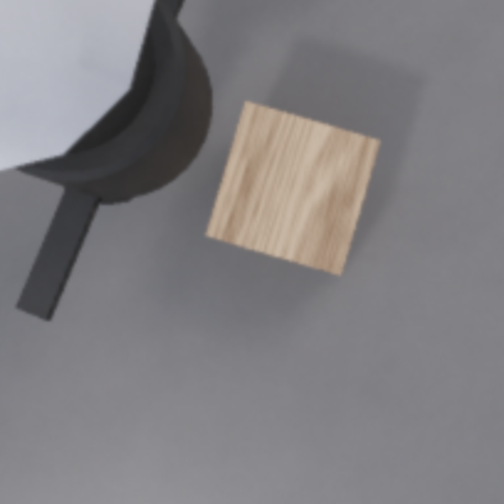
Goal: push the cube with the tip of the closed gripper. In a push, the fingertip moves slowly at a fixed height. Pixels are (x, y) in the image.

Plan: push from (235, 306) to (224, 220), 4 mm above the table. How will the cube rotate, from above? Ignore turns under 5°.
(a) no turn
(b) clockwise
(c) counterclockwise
b
